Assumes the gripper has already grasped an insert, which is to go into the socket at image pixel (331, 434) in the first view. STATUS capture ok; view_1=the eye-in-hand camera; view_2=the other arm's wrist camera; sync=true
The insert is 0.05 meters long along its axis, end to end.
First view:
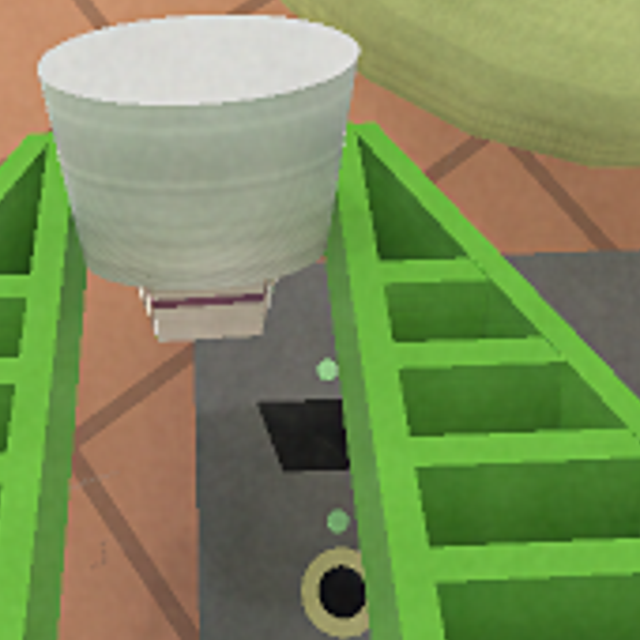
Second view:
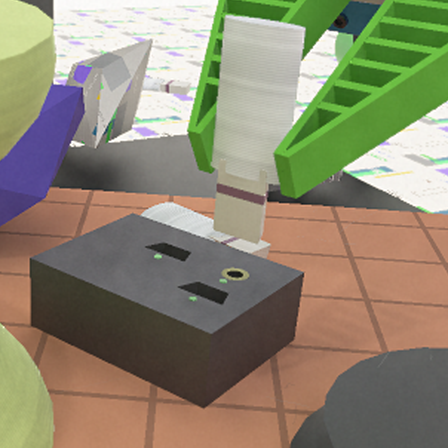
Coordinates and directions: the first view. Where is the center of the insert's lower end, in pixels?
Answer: (208, 310)
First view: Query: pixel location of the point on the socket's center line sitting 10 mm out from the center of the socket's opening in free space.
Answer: (338, 409)
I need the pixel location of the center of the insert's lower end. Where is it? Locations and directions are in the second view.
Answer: (240, 234)
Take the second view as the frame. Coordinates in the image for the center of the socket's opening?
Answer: (206, 291)
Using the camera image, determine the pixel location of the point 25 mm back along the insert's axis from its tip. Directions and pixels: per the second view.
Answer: (251, 134)
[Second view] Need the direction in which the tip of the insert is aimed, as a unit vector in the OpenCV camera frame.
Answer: [-0.04, 0.89, 0.45]
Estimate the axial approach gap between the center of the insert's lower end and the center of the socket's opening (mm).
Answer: 22
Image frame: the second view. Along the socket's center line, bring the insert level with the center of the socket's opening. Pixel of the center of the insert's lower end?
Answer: (231, 314)
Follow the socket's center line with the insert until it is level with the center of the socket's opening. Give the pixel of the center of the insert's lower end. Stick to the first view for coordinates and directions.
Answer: (210, 377)
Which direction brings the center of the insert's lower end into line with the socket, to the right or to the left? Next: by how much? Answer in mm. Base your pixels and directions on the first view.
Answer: 12 mm right
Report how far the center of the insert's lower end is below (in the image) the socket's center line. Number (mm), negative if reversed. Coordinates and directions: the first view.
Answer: -6
